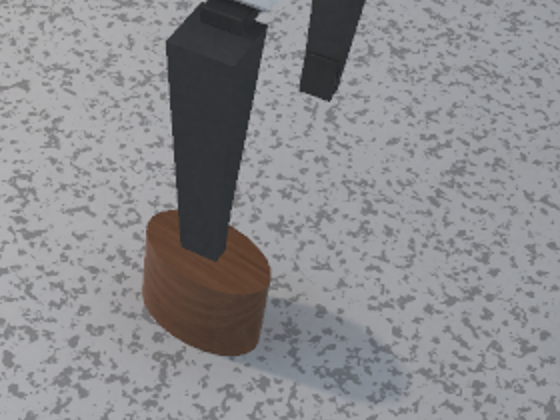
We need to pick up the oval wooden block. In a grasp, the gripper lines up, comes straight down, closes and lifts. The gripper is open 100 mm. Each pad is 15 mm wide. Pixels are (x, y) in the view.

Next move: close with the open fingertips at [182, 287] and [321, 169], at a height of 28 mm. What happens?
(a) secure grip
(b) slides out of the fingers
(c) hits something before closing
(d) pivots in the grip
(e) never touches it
c
